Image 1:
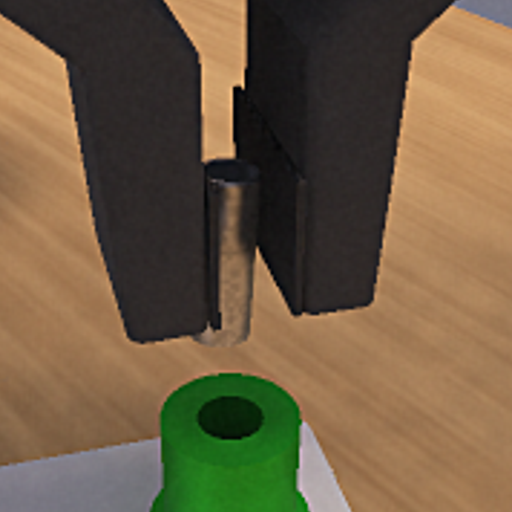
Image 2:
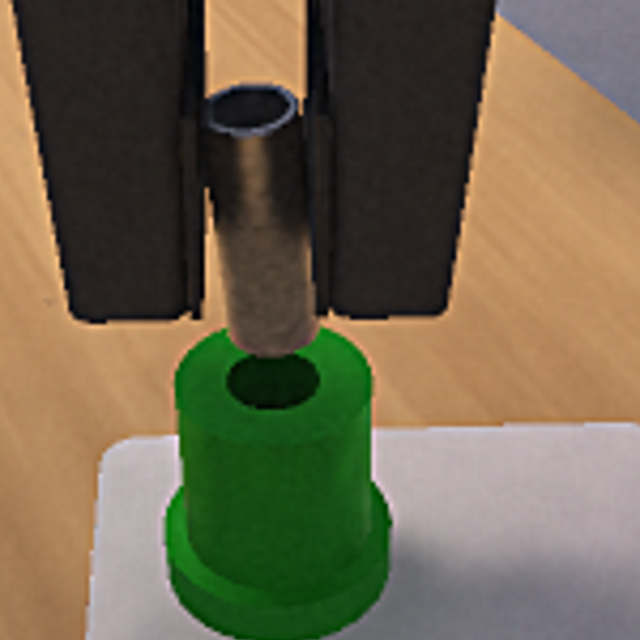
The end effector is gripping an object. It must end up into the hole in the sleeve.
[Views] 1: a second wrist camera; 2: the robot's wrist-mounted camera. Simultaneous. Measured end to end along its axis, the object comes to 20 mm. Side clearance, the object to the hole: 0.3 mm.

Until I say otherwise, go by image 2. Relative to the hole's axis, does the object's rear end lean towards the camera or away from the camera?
Towards
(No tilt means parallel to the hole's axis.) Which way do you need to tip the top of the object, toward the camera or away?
away
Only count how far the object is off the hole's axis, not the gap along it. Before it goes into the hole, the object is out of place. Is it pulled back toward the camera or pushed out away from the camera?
Pulled back
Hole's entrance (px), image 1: (230, 417)
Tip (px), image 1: (218, 330)
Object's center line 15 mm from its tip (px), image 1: (225, 209)
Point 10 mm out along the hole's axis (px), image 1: (230, 347)
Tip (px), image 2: (274, 326)
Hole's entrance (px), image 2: (273, 379)
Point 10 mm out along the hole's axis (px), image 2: (270, 280)
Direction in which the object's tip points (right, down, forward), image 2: [0.09, 0.68, 0.73]
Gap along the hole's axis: 9 mm
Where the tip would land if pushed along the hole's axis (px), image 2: (276, 416)
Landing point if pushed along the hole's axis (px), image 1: (218, 393)
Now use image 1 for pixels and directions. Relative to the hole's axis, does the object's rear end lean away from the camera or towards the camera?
Away
